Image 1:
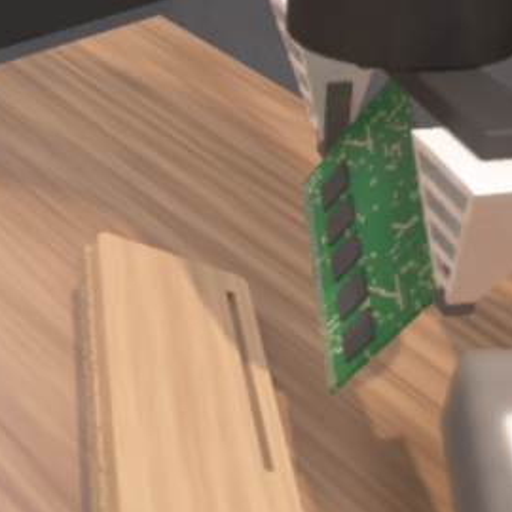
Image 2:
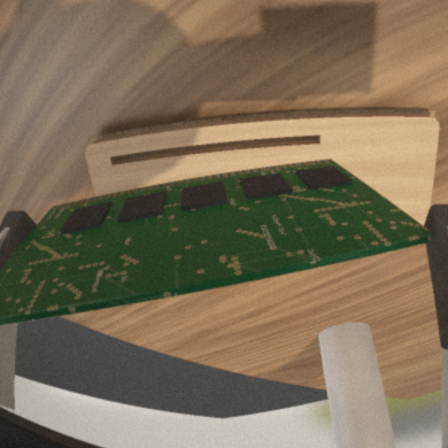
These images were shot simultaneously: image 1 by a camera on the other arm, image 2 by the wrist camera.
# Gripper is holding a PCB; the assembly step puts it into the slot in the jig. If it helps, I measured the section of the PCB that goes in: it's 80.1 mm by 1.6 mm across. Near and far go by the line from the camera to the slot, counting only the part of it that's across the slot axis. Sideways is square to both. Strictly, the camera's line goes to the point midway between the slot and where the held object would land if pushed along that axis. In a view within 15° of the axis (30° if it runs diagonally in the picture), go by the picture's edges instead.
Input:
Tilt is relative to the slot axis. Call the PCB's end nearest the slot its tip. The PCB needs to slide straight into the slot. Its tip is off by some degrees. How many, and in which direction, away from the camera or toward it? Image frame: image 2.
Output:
8 degrees, away from the camera.
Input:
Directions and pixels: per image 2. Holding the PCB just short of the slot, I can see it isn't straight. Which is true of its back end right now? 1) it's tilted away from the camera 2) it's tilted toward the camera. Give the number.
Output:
2
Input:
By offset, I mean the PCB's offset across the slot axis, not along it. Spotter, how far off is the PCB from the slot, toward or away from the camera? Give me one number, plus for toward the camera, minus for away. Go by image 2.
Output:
+2 mm
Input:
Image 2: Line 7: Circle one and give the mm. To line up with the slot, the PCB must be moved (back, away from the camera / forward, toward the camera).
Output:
Back, away from the camera, 2 mm
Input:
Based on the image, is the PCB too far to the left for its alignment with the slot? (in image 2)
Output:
Yes
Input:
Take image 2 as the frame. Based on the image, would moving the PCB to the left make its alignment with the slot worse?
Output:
Yes
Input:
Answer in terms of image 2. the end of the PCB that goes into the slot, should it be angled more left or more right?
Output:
right
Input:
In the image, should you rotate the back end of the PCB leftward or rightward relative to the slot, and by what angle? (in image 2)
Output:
Leftward, 7°
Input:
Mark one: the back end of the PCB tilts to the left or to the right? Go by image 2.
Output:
right
